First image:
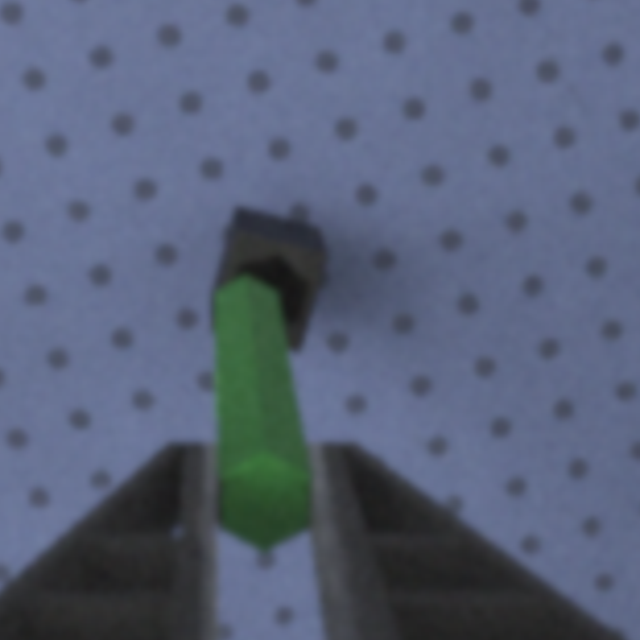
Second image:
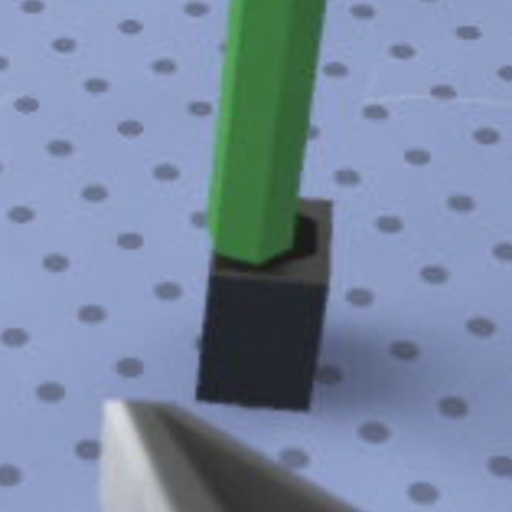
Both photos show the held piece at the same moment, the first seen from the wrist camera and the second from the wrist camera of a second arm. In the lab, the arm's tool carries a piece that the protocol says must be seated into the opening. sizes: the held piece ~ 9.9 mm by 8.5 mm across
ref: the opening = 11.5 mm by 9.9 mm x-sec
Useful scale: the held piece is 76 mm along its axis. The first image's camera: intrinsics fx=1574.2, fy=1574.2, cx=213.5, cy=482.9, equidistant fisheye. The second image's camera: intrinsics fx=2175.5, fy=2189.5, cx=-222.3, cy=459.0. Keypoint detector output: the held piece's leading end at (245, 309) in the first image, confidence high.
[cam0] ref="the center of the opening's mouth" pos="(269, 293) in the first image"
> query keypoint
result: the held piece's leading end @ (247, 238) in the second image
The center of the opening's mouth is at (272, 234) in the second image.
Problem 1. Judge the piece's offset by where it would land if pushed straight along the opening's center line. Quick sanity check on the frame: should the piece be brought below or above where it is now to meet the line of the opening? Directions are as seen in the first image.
Above

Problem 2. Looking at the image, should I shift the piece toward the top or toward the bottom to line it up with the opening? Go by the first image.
Shift it toward the top of the image.

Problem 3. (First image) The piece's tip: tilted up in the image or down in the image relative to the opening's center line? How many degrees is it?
1.0° down

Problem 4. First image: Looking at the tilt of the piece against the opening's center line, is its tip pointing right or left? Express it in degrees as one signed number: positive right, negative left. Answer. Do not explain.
-0.3

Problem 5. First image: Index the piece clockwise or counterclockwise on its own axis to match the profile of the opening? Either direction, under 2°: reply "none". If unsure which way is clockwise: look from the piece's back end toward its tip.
clockwise

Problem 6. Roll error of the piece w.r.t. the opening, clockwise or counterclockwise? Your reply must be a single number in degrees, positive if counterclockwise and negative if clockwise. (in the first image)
14.4
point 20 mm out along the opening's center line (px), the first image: (274, 331)
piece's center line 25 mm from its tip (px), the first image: (250, 357)
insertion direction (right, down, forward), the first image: [0.00, -0.35, 0.94]
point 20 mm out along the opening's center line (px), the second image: (292, 87)
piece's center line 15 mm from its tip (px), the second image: (261, 127)
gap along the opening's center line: 1.4 mm
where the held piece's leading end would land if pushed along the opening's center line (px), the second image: (246, 247)
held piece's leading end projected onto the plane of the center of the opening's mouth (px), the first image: (245, 307)
